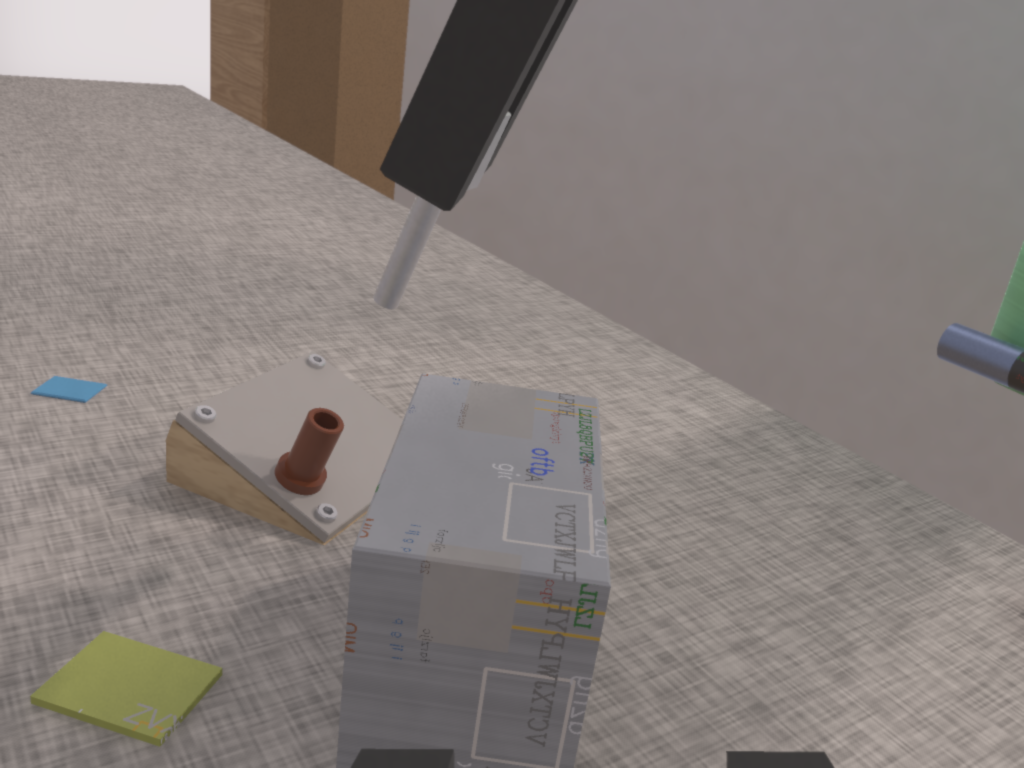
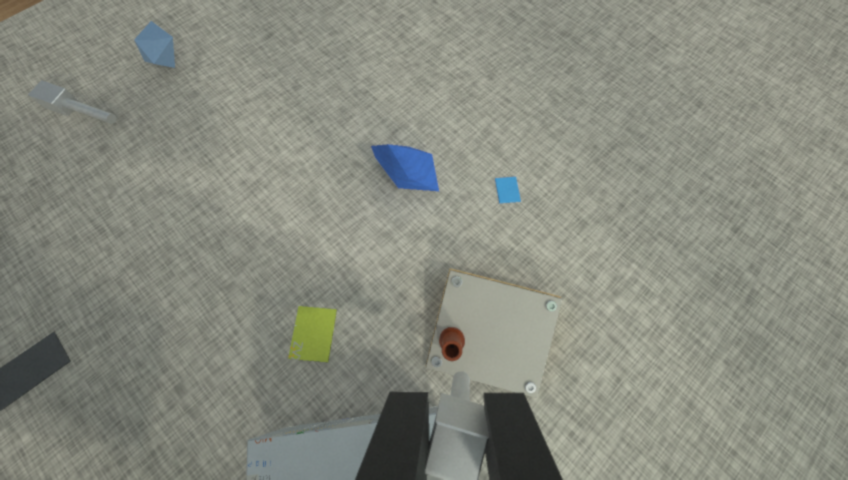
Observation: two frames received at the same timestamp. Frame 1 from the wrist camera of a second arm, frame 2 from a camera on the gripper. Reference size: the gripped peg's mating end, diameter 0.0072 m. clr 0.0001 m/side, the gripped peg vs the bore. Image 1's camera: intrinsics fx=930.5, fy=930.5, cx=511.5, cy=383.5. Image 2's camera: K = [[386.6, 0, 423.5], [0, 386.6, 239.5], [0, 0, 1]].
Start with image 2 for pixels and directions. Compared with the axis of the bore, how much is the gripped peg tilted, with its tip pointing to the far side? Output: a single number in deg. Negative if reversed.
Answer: +1
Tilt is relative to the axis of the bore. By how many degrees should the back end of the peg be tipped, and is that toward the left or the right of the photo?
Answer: 3°, toward the right.
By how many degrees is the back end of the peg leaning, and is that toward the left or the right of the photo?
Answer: 3°, toward the left.
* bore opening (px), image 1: (326, 419)
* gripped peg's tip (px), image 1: (385, 301)
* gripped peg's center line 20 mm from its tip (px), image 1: (412, 240)
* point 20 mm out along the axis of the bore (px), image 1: (351, 367)
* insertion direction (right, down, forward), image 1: [-0.45, 0.75, 0.49]
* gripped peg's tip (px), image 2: (461, 379)
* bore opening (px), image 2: (451, 351)
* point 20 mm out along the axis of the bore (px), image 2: (451, 363)
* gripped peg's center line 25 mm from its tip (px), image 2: (459, 403)
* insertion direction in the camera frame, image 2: [0.07, 0.00, 1.00]
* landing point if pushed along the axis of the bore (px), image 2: (459, 351)
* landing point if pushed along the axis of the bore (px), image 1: (331, 413)
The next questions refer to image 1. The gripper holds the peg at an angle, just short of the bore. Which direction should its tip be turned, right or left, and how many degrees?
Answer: Left, 2 degrees
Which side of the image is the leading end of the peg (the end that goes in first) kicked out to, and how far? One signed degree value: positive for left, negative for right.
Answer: -2°
